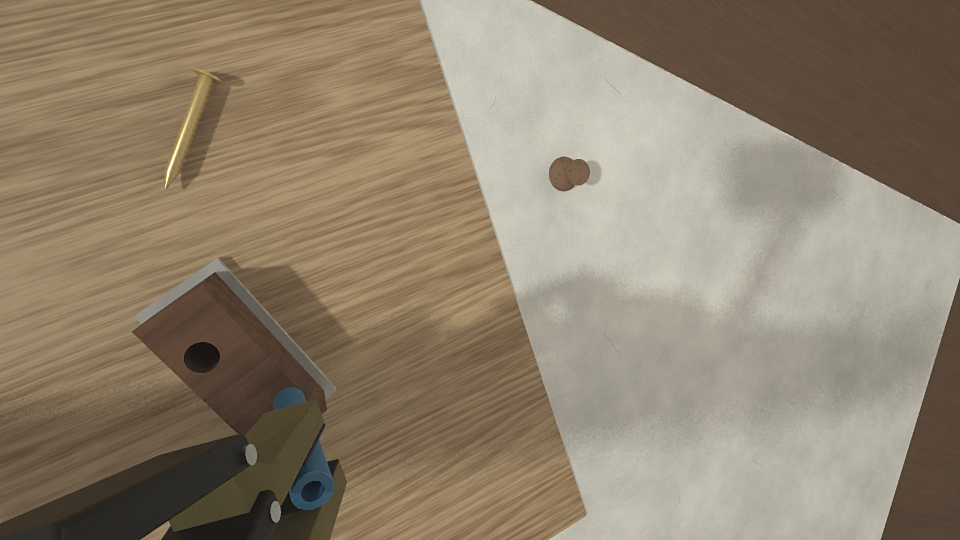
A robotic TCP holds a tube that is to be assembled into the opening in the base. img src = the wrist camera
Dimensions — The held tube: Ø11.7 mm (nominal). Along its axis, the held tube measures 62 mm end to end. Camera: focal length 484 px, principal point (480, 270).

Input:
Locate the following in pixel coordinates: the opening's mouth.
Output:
(202, 357)
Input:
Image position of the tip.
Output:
(289, 401)
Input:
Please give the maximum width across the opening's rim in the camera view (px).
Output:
36
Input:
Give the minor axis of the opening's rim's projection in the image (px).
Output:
31
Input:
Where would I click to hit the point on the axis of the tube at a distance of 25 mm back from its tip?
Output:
(297, 430)
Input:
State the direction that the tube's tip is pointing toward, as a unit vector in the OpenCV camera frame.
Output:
[-0.45, -0.16, 0.88]
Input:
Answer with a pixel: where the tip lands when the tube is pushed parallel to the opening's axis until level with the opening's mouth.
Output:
(289, 390)
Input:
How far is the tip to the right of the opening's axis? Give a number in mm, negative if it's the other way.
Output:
34.8
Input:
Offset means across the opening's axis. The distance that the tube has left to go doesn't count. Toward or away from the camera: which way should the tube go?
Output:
Toward the camera
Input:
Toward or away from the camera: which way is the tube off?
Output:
Away from the camera
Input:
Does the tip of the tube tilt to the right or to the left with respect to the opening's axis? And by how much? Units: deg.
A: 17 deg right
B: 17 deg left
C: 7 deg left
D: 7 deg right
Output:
C
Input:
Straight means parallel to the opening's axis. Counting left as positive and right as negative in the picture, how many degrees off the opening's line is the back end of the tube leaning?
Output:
-7°
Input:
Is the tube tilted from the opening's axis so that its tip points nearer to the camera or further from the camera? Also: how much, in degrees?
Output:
1 deg nearer
